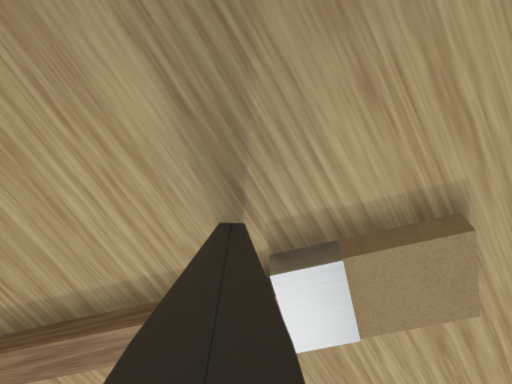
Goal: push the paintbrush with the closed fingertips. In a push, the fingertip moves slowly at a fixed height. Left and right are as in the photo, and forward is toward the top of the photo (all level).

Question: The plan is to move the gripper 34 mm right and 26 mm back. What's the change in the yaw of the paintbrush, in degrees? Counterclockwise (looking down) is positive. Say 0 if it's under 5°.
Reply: -13
